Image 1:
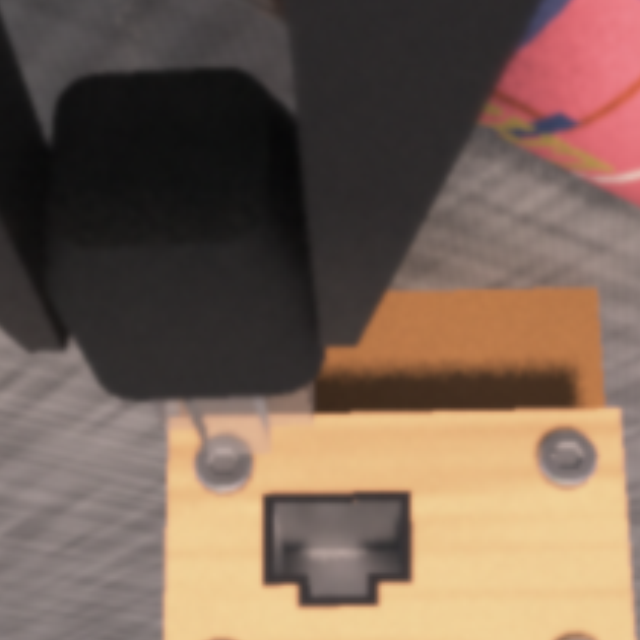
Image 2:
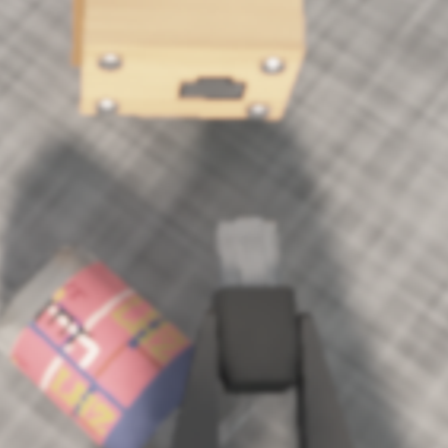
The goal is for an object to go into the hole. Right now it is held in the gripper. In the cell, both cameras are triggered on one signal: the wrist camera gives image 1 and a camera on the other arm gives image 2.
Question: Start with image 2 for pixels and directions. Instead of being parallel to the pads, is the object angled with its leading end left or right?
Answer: Left
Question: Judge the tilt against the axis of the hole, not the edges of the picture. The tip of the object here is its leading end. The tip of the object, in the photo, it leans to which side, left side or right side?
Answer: left
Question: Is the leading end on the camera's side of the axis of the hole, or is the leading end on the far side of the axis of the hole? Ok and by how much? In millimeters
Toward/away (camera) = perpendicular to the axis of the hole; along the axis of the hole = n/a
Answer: Far side, 3 mm
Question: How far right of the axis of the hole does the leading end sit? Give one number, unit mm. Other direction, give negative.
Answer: 6
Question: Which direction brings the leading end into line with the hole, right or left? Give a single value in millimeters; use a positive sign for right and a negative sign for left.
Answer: -6
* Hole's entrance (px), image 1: (337, 538)
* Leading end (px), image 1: (240, 389)
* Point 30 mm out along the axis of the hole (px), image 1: (325, 416)
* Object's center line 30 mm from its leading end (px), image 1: (171, 191)
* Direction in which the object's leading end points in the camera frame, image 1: [0.06, 0.28, 0.96]
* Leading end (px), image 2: (245, 227)
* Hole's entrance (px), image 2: (211, 90)
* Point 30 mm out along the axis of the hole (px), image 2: (214, 219)
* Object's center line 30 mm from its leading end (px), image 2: (257, 368)
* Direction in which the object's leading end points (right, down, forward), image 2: [0.00, -0.91, 0.41]
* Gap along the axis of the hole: 31 mm
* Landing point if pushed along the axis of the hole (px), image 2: (241, 95)
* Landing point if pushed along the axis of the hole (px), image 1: (269, 517)
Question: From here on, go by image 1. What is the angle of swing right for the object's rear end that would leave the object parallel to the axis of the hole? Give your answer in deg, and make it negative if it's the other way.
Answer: 3
